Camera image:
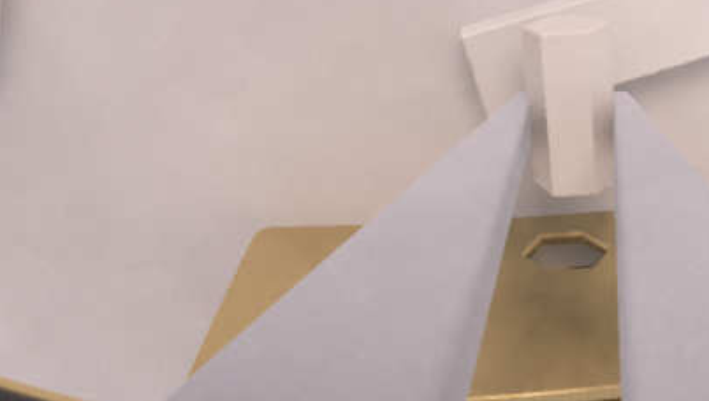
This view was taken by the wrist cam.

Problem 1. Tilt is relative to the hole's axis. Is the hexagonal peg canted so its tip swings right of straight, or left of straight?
Right
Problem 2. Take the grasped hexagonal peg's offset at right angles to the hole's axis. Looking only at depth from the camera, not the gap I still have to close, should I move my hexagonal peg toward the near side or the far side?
Toward the far side.
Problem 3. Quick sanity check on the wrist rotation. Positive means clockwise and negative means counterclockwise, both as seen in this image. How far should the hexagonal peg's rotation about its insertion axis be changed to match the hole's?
-10°
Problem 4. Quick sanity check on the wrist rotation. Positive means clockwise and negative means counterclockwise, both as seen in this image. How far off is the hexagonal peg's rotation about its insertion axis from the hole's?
10°
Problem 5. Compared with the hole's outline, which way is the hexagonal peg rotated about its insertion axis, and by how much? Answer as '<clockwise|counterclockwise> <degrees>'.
clockwise 10
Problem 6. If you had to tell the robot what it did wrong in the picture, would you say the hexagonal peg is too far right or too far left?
I'd say it's too far right.
